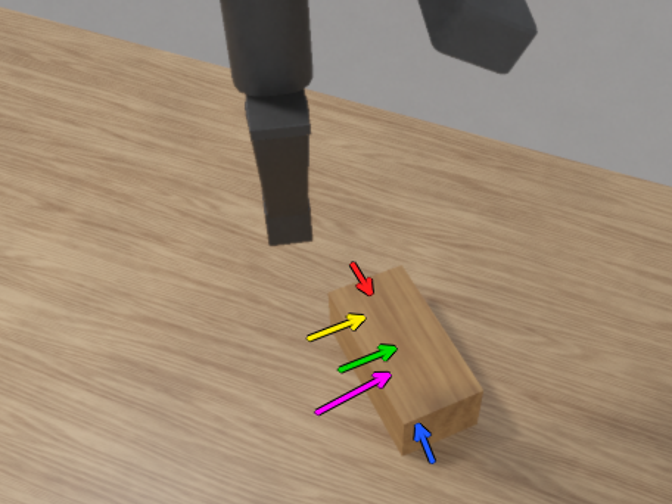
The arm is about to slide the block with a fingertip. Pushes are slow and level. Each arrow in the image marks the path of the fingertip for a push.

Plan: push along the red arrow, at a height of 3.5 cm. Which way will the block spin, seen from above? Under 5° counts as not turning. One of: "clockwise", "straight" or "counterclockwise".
straight
